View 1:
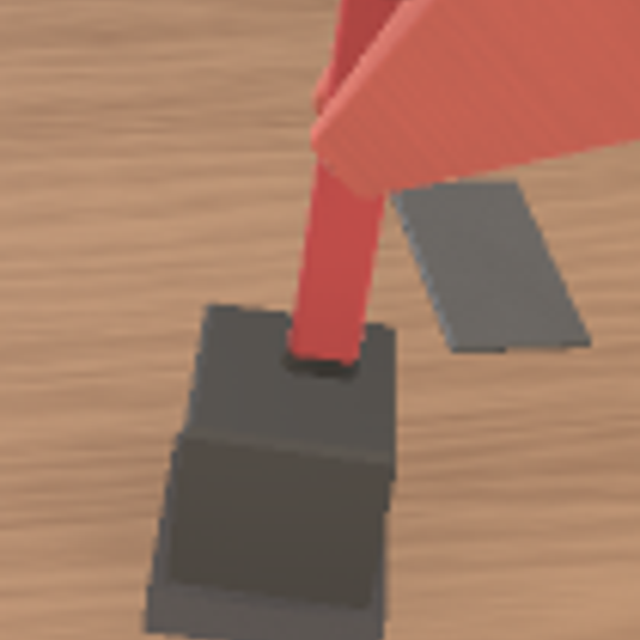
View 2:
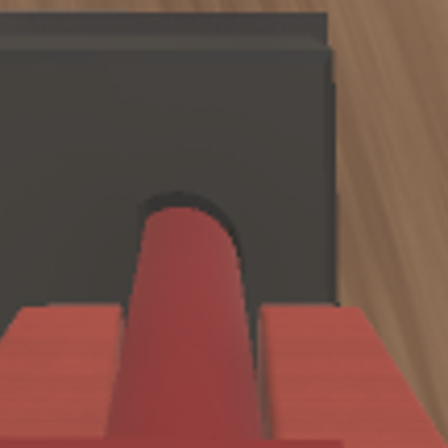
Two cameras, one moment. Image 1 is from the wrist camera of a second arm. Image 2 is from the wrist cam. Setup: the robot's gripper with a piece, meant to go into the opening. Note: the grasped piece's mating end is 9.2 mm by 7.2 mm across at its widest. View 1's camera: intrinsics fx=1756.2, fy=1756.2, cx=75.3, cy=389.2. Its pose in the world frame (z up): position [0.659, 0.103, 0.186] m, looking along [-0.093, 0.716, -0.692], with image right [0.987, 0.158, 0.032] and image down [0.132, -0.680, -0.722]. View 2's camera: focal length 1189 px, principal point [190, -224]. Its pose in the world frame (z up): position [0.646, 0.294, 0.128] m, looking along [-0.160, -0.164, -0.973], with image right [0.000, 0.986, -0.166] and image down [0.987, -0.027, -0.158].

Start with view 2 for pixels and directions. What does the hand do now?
It's lined up and straight, so guide it straight in.
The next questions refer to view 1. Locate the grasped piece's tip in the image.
[323, 349]
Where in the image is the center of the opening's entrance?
[320, 363]
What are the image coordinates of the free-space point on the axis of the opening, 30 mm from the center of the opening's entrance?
[353, 158]
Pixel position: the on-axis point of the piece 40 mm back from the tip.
[369, 66]
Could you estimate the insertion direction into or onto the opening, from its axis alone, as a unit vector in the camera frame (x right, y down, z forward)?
[-0.06, 0.82, 0.56]
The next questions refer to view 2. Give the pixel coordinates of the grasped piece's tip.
[179, 267]
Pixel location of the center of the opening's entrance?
[177, 259]
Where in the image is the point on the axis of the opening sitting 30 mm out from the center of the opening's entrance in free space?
[171, 391]
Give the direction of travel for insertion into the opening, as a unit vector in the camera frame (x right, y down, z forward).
[0.00, 0.16, 0.99]
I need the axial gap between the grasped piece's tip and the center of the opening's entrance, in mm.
2.1 mm
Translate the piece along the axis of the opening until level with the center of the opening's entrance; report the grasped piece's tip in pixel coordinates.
[180, 261]
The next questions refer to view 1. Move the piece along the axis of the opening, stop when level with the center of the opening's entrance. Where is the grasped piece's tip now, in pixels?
[321, 362]
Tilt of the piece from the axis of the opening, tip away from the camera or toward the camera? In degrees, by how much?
Away, 0.2°
